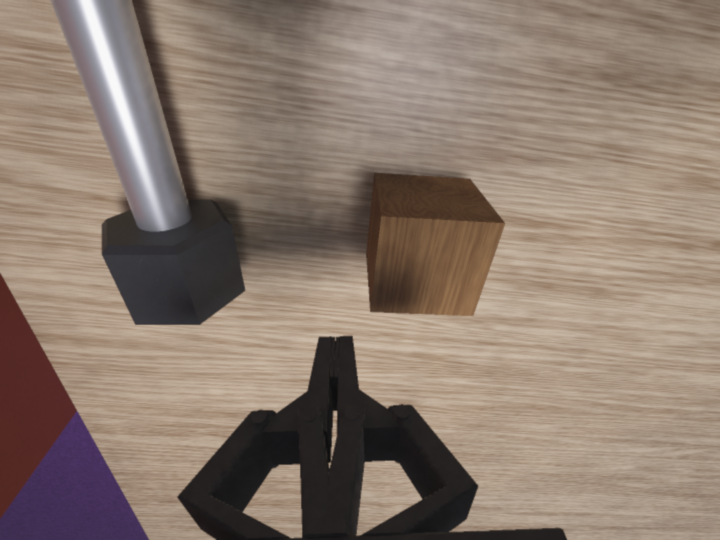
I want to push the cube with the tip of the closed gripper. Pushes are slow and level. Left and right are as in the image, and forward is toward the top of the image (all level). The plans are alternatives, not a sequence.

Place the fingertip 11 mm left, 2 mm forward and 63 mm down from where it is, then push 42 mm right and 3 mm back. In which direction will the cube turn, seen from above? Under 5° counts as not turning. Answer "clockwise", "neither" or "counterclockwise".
counterclockwise

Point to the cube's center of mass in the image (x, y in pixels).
[422, 242]

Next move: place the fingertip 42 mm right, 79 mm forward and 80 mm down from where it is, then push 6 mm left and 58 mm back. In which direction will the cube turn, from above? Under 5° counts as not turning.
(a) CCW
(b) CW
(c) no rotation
a

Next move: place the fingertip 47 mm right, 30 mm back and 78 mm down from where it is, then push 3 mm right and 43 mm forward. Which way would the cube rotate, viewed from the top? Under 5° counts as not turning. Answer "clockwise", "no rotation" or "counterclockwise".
counterclockwise

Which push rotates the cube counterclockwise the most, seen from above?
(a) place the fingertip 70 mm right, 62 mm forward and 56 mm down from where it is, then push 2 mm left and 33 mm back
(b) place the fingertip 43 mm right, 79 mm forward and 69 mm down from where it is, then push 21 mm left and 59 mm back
(b)
